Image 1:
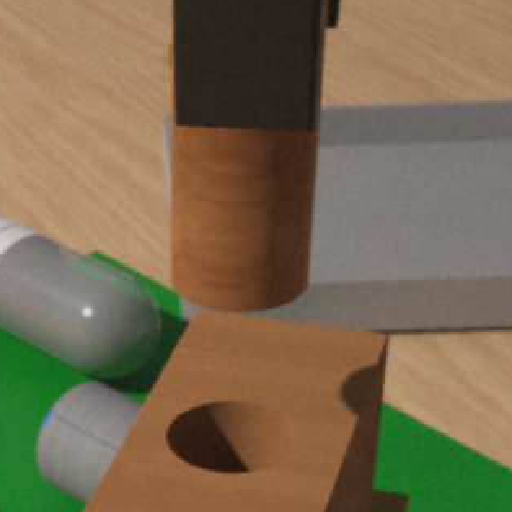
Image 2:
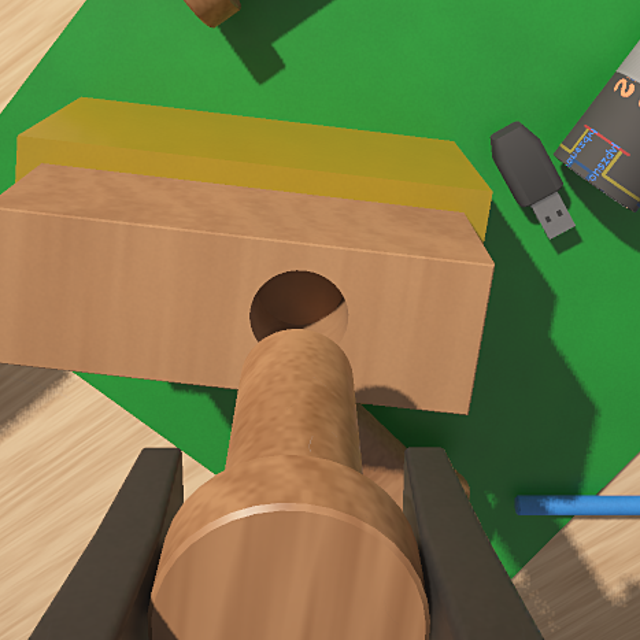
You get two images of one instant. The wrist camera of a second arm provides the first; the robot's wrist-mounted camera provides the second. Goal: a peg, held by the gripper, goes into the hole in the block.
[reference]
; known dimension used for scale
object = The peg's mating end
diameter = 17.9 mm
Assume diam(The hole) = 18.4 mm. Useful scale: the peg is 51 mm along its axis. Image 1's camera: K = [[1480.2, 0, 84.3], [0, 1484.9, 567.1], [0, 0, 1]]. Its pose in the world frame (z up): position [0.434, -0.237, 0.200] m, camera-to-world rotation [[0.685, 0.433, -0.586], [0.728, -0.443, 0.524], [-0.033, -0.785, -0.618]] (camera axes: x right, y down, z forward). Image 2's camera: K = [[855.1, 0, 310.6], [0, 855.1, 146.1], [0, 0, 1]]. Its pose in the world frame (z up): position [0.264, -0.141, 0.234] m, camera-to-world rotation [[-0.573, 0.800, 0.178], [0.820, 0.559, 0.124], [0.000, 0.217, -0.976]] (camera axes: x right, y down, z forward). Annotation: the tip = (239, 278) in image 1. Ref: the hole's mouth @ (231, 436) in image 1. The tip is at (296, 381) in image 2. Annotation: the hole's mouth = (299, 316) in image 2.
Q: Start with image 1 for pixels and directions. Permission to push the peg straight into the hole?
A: Yes. It's lined up and straight, so guide it straight in.
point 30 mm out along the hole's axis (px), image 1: (238, 238)
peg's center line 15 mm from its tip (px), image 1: (243, 168)
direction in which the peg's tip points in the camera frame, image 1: [0.03, 0.78, 0.62]
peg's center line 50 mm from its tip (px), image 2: (288, 621)
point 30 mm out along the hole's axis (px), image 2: (296, 398)
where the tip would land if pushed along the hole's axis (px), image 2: (299, 318)
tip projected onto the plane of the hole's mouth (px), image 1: (233, 436)
